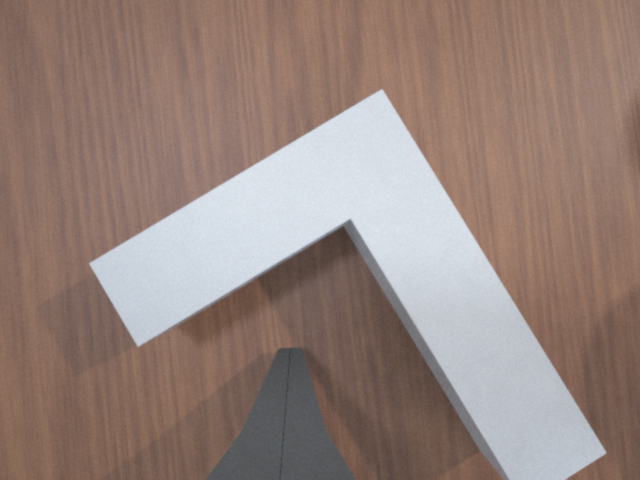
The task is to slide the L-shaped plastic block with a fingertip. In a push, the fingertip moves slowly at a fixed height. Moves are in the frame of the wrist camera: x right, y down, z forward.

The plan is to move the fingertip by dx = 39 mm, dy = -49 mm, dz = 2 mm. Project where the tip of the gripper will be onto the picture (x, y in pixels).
(398, 214)

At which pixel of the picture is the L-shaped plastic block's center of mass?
(361, 271)

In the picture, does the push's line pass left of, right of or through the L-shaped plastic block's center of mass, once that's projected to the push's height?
Through it

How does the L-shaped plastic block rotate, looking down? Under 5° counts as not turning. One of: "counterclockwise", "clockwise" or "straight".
straight
